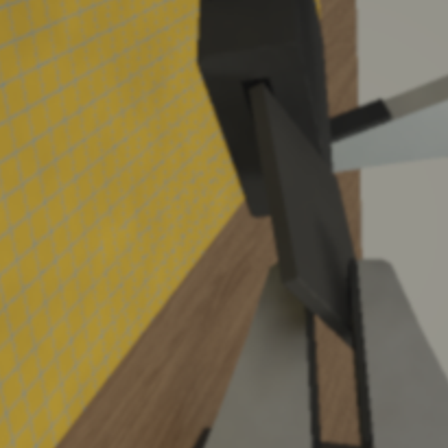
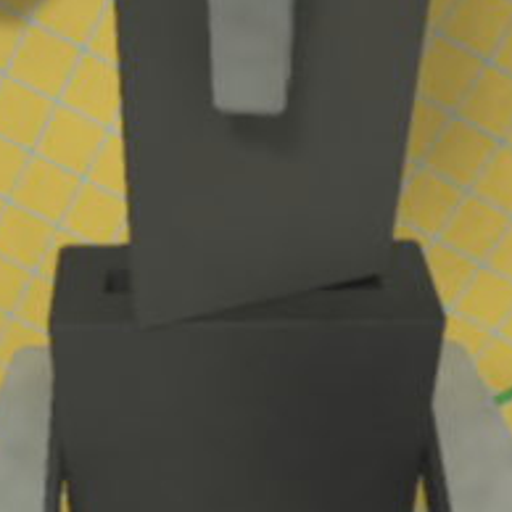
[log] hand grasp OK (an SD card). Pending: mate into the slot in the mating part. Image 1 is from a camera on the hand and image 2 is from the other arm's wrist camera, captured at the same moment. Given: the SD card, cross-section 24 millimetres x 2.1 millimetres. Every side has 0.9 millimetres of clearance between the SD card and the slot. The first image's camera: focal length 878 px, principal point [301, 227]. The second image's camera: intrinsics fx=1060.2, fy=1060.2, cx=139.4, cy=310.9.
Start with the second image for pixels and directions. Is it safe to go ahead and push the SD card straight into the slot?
Not yet. Tilt the SD card's tail end 7 degrees away from the viewer, pivoting on its leading end. Roll it 17 degrees clockwise, as seen from its tail end. Shift the SD card 2 mm to the left and 4 mm away from the viewer. Then push it straight in.
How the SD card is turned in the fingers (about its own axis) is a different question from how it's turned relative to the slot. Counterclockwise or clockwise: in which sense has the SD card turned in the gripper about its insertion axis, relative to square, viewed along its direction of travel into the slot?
Counterclockwise
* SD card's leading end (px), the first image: [296, 135]
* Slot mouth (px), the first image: [273, 142]
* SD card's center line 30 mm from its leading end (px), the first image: [331, 310]
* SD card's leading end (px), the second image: [262, 293]
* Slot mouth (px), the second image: [241, 279]
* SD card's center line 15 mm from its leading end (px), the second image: [269, 157]
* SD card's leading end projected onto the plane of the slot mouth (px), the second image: [261, 301]
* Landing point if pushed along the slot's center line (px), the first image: [295, 131]
